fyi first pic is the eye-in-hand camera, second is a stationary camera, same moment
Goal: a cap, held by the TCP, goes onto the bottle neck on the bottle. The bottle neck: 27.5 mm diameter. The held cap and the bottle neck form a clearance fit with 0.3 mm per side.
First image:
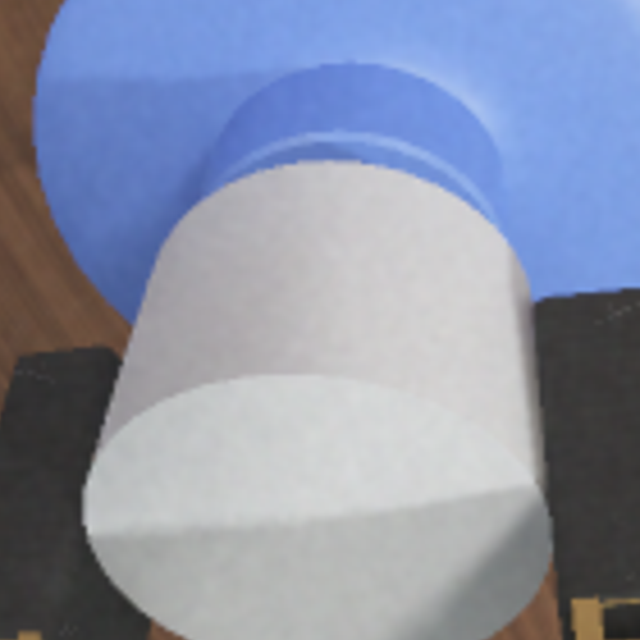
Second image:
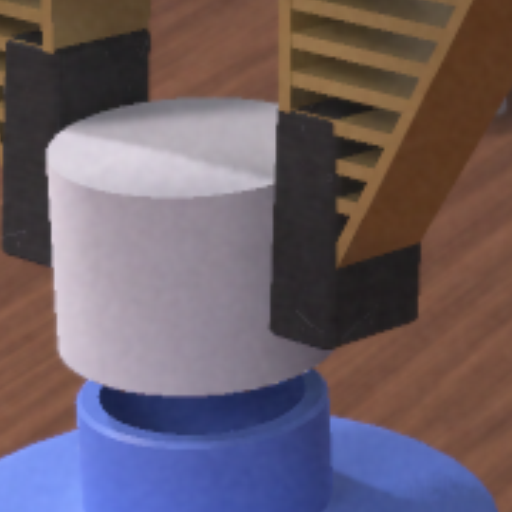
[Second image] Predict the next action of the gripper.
It's lined up and straight, so guide it straight on.
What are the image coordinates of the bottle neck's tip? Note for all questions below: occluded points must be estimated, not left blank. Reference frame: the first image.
(345, 278)
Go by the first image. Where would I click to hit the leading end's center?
(339, 325)
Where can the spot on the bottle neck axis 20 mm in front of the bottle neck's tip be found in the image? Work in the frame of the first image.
(325, 454)
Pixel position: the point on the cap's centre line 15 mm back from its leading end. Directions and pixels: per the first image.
(324, 465)
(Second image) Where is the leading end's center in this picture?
(199, 340)
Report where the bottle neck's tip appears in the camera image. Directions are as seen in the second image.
(202, 391)
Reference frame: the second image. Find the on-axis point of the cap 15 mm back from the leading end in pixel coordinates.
(193, 210)
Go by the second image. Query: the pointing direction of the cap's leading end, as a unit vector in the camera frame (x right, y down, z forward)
[0.04, 0.96, 0.27]
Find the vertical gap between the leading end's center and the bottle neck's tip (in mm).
6.0 mm
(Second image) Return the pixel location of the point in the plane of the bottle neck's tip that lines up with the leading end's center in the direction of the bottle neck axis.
(202, 391)
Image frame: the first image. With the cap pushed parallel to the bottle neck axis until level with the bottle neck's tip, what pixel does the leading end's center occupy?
(345, 278)
